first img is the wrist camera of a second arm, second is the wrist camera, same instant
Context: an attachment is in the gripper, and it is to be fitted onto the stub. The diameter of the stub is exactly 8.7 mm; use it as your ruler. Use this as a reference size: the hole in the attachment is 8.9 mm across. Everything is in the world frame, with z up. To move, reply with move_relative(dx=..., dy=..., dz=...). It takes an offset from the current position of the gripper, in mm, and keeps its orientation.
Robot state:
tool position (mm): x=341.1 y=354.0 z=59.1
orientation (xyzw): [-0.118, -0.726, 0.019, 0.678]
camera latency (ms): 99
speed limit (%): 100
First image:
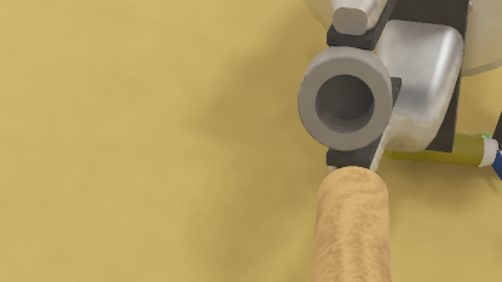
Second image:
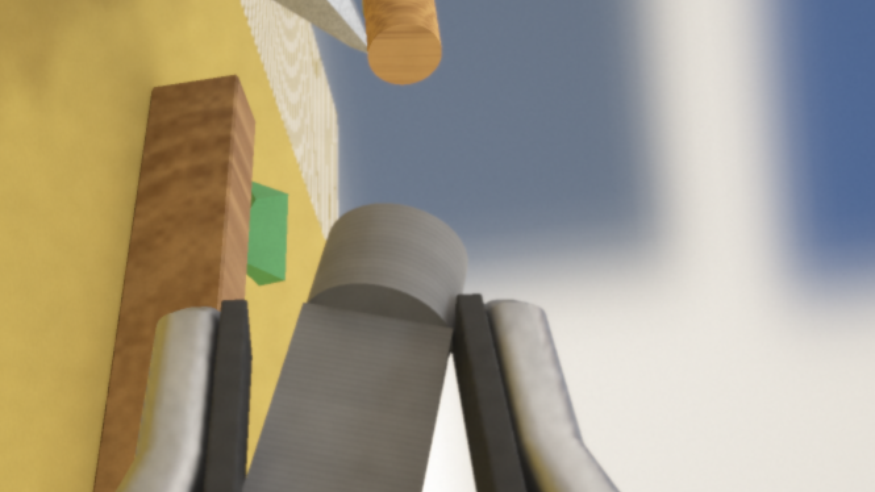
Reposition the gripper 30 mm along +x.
move_relative(dx=30.0, dy=0.0, dz=0.0)
